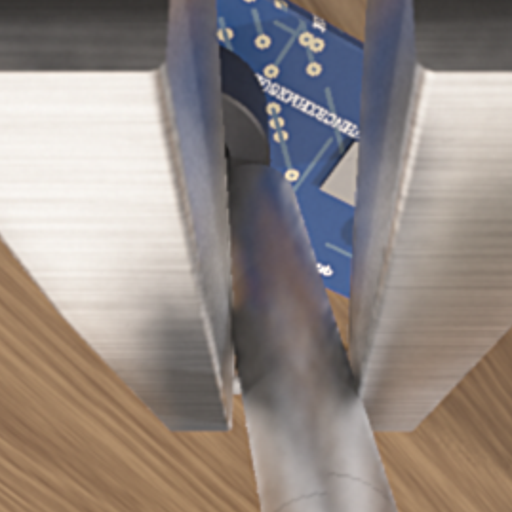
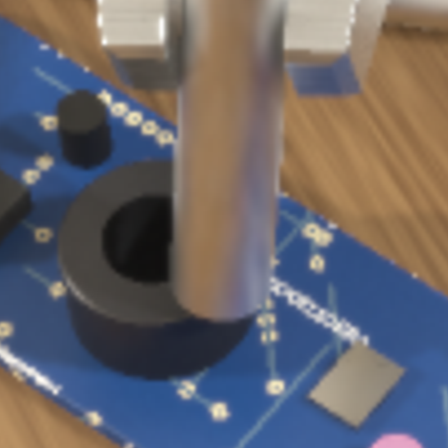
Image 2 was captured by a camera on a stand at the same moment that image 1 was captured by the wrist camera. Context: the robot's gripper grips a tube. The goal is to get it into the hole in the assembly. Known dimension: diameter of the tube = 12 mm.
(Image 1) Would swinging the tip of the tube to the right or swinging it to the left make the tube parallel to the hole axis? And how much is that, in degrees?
5 deg right

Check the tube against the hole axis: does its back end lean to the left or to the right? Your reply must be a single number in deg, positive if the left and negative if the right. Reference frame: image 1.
-5

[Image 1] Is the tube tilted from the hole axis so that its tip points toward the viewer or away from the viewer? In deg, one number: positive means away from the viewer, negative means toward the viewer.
10

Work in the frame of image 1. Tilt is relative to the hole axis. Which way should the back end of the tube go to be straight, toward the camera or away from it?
Away from the camera, by 10°.

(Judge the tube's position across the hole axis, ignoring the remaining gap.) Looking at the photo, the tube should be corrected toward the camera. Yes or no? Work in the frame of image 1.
Yes

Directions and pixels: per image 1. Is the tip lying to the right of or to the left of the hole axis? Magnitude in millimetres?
9.2 mm right

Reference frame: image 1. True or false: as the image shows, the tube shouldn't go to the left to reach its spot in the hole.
False

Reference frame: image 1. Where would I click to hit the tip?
[252, 203]

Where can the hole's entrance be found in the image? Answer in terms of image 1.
[184, 162]

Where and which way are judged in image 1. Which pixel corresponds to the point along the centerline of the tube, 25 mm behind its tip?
[274, 291]

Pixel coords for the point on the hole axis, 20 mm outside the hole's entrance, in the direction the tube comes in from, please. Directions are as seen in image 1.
[181, 253]

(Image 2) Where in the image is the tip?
[221, 281]

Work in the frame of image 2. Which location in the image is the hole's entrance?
[153, 238]

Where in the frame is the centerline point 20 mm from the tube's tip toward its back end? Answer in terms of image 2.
[227, 164]

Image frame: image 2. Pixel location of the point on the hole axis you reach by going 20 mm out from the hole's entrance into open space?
[138, 143]

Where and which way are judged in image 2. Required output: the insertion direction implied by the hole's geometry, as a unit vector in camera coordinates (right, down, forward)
[0.05, 0.52, 0.85]

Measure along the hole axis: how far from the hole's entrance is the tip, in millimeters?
1.3 mm

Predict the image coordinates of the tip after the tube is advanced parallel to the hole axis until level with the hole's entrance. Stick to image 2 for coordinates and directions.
[222, 287]

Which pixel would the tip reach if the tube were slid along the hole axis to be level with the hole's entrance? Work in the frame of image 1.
[252, 198]
